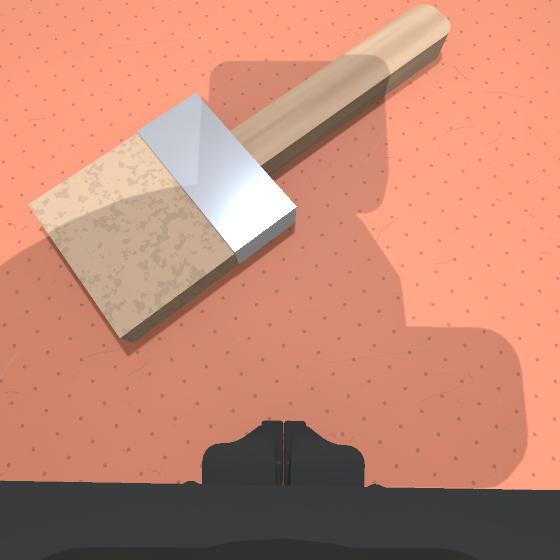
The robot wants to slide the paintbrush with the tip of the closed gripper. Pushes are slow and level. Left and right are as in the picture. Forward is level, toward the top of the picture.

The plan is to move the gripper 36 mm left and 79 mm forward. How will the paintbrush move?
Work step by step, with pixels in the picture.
The push goes from (283, 447) to (182, 208).
In the picture, it goes mostly up.
The center of mass is at (231, 167).
The push's line passes left of the center of mass.
Pushing up, left of the center of mass, turns it clockwise.
Answer: It slides, and turns clockwise by about 15° (seen from above).

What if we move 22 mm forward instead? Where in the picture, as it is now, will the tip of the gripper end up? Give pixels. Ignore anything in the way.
(283, 371)

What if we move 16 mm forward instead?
(283, 392)
